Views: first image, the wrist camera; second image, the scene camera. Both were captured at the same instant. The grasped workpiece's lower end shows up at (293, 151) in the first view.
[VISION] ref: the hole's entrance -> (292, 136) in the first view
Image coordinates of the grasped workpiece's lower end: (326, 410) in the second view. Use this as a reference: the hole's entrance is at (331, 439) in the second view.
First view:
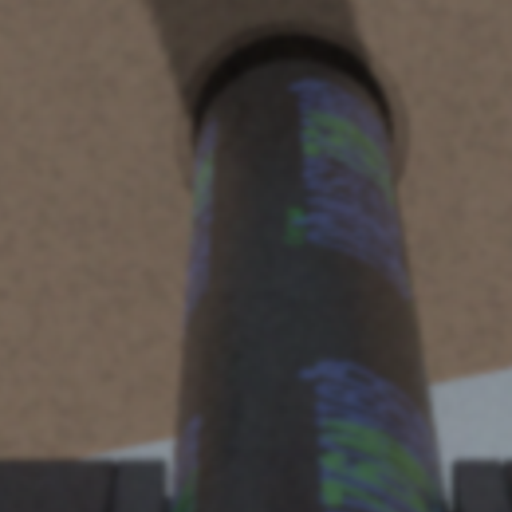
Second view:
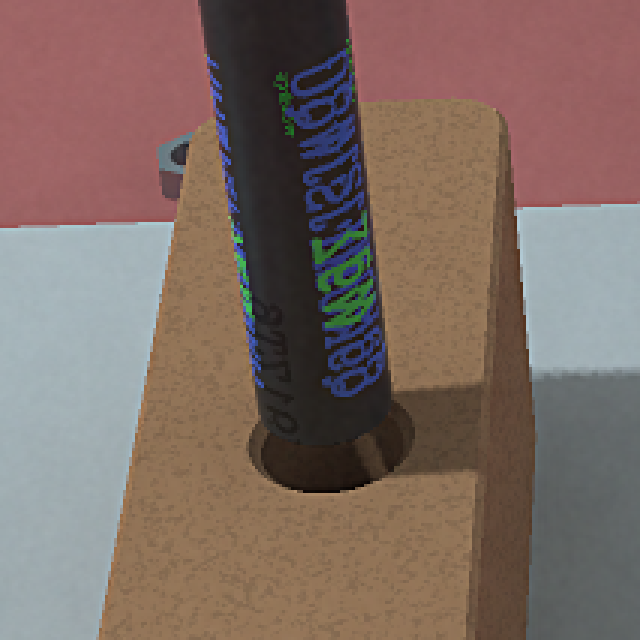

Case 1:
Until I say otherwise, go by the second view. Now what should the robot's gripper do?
It's lined up and straight, so guide it straight in.

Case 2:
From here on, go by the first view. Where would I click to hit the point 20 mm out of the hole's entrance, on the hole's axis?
(295, 215)

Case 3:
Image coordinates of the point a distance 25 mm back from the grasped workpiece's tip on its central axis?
(297, 256)

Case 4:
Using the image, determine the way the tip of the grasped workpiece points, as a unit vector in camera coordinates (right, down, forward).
[0.00, -0.16, 0.99]

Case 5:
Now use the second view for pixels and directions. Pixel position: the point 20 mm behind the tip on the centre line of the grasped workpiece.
(305, 249)

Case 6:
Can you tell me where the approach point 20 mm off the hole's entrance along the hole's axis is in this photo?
(310, 280)

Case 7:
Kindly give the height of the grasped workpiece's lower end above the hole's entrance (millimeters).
4

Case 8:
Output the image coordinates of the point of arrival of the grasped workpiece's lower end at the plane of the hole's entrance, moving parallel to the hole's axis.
(330, 439)

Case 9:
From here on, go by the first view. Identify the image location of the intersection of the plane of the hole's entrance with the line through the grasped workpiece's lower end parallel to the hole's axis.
(292, 137)
